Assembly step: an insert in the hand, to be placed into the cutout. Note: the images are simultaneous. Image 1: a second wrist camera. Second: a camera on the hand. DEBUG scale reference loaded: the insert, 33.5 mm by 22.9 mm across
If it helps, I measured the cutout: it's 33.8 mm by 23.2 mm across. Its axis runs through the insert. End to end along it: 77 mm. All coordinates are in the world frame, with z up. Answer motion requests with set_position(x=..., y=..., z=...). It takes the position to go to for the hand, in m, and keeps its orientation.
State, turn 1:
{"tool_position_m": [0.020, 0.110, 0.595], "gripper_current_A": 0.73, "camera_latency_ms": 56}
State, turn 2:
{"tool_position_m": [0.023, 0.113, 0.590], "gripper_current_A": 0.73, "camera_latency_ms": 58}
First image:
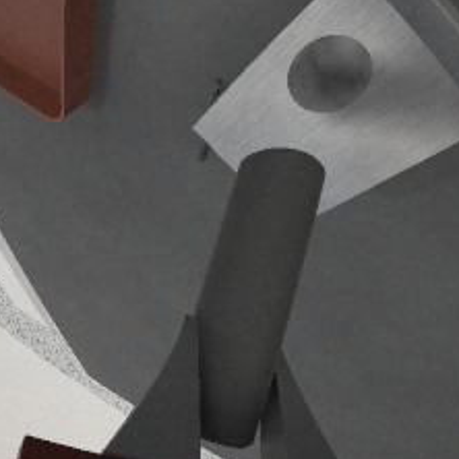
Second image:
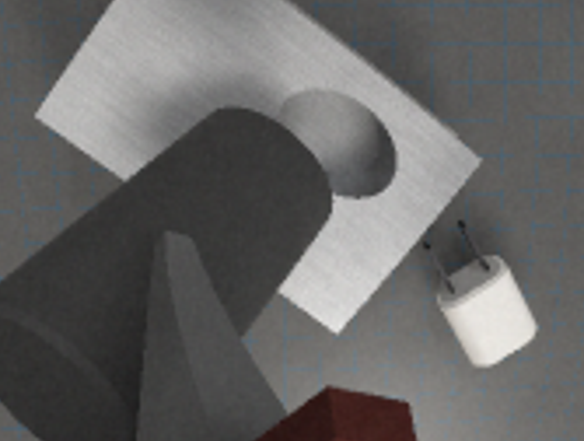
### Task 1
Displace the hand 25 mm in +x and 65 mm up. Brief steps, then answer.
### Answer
Now at [0.023, 0.113, 0.590]
Move by [0.025, 0.000, 0.065]
x: 0.023 + 0.025 = 0.048
y: 0.113 + 0.000 = 0.113
z: 0.590 + 0.065 = 0.655
Final answer: set_position(x=0.048, y=0.113, z=0.655)
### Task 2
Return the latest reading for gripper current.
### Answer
0.73 A
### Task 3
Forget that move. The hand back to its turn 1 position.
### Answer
set_position(x=0.020, y=0.110, z=0.595)
